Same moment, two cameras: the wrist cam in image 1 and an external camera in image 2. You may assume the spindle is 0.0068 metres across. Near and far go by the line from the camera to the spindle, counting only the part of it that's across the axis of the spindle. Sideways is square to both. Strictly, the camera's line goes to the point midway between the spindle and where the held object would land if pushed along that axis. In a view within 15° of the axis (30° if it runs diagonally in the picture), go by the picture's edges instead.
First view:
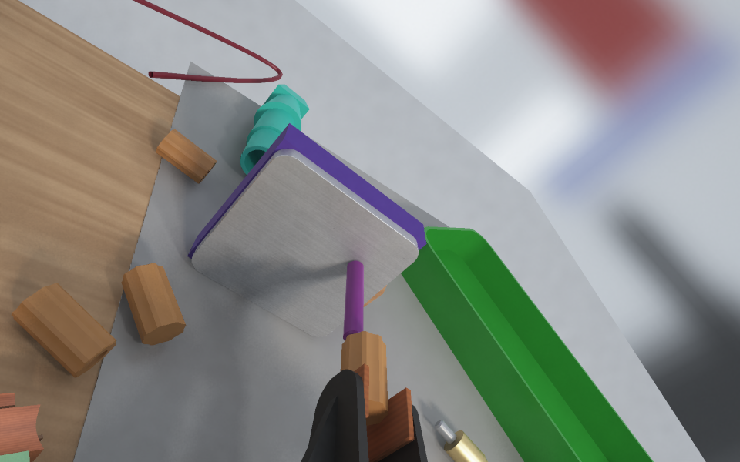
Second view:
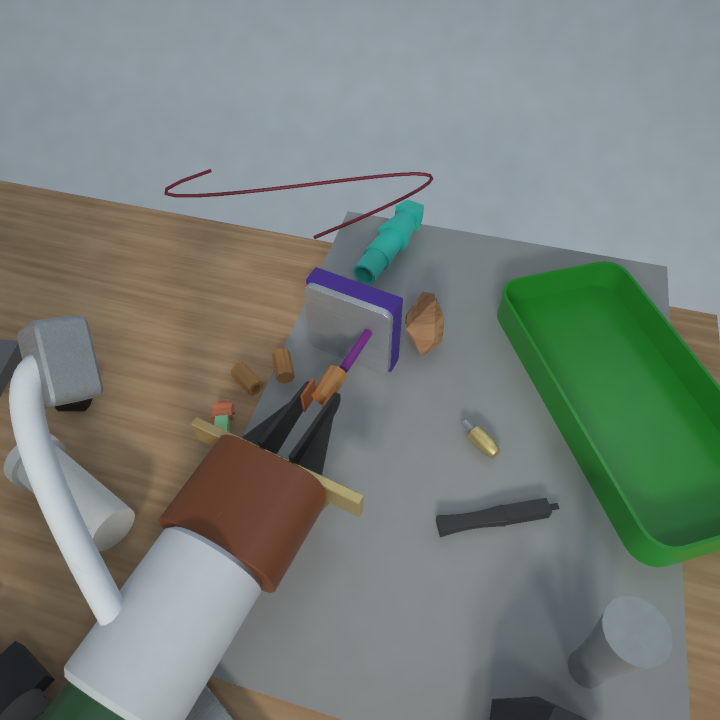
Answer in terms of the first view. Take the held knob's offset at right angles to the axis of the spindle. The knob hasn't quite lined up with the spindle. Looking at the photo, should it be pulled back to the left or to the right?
It should be pulled back to the left.
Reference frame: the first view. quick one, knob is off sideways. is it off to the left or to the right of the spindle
to the right
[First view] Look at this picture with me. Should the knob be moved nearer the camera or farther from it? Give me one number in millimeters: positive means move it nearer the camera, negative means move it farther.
-5 mm
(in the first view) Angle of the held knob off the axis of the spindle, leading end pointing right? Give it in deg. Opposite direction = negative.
0.1
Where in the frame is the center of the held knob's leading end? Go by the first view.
(363,345)
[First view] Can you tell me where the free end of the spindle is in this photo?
(353,338)
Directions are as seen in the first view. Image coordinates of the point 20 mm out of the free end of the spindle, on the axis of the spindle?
(351,388)
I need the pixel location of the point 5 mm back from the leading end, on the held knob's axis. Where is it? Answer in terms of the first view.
(363,358)
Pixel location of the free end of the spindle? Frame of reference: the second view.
(343,369)
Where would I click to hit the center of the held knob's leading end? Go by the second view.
(337,371)
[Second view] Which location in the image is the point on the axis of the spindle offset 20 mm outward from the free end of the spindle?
(328,391)
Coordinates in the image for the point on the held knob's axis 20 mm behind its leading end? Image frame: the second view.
(323,394)
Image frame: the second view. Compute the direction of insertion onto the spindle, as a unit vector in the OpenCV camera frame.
[0.46, -0.70, 0.55]
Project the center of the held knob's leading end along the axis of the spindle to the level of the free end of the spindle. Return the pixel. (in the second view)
(342,364)
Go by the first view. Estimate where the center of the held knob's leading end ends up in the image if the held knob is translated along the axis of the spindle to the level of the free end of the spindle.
(364,329)
